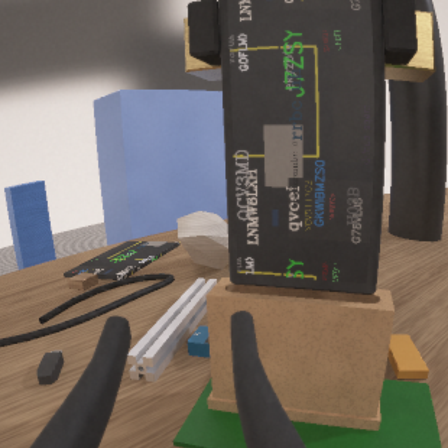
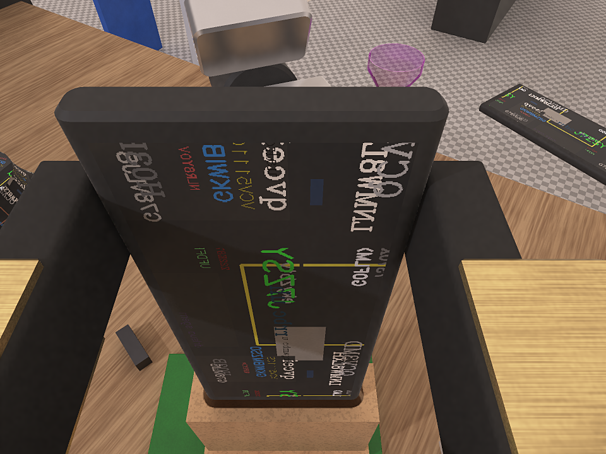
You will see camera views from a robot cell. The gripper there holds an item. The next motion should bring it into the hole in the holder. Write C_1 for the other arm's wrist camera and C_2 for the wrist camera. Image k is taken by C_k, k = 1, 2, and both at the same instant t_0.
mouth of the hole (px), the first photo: (301, 291)
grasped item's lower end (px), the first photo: (301, 286)
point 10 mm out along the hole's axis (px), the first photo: (302, 268)
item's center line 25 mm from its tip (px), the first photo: (303, 225)
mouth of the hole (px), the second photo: (283, 391)
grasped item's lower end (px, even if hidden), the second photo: (283, 389)
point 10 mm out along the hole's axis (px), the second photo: (282, 382)
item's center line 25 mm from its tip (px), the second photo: (280, 365)
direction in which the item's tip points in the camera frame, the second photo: [0.00, 0.64, 0.77]
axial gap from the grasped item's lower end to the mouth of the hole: 2.3 mm
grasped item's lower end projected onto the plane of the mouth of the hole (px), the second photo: (283, 391)
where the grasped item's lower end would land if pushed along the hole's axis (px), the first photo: (301, 291)
